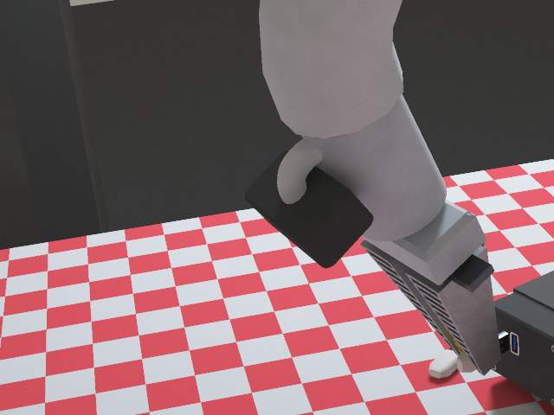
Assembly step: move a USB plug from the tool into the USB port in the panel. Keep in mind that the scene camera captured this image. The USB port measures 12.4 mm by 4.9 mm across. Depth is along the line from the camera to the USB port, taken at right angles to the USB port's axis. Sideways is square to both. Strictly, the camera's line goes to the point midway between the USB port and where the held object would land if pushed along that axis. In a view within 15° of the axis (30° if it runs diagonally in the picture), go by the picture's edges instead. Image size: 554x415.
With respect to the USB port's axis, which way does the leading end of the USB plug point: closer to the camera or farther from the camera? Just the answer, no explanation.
closer
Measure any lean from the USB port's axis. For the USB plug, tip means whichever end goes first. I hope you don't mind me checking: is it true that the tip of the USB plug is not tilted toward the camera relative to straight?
No
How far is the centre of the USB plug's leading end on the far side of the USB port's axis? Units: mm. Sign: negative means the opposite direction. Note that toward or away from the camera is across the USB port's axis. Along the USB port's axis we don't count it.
-4
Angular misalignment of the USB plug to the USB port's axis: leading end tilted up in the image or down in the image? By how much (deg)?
3 degrees up
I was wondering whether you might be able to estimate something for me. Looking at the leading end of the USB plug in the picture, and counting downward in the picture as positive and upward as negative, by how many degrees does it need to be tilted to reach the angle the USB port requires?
+3°
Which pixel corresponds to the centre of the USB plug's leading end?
[507, 340]
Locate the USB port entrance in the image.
[514, 343]
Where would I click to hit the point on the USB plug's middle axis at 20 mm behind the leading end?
[481, 353]
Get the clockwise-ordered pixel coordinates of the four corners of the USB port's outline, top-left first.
[511, 333], [517, 336], [517, 354], [511, 350]
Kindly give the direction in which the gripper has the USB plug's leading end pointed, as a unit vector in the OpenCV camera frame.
[0.85, -0.37, 0.37]
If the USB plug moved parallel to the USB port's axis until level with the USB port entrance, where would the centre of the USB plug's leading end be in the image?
[514, 336]
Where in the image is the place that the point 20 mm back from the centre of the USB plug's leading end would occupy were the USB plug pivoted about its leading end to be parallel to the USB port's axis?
[481, 351]
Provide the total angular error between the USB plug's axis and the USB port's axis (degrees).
6
